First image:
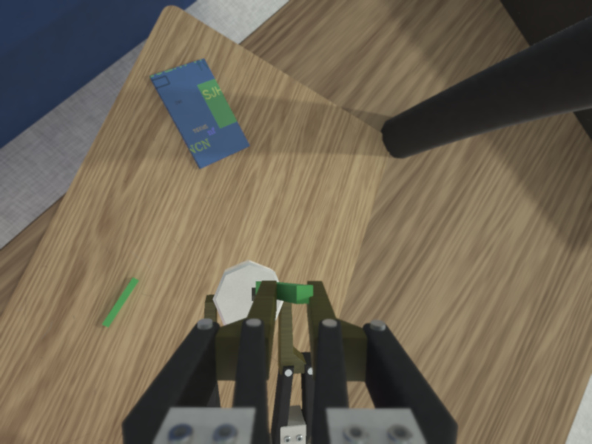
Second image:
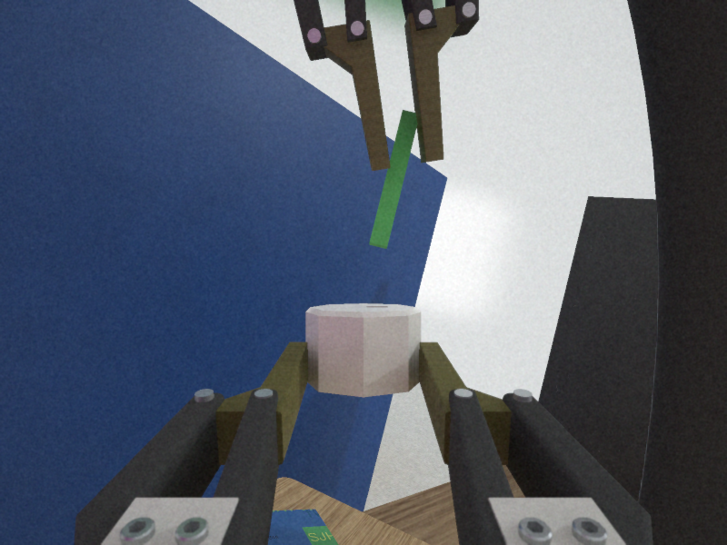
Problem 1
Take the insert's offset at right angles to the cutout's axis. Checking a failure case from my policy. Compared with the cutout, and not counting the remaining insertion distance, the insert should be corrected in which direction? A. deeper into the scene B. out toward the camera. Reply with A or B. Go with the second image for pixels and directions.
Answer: B
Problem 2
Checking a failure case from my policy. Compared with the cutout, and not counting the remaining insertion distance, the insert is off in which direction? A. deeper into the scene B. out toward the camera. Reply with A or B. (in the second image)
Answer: A
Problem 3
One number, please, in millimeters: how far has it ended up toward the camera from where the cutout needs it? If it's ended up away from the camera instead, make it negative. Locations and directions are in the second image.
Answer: -6.7 mm
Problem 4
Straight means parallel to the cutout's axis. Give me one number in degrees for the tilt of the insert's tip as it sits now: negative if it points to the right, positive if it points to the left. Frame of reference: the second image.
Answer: +14°
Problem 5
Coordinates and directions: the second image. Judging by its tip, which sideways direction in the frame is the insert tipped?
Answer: Left
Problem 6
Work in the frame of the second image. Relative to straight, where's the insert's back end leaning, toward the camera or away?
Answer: It's leaning away from the camera.
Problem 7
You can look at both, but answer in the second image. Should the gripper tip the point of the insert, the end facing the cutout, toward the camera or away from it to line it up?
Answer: Away from it
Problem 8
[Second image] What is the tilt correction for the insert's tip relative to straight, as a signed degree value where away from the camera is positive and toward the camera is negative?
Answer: +4°
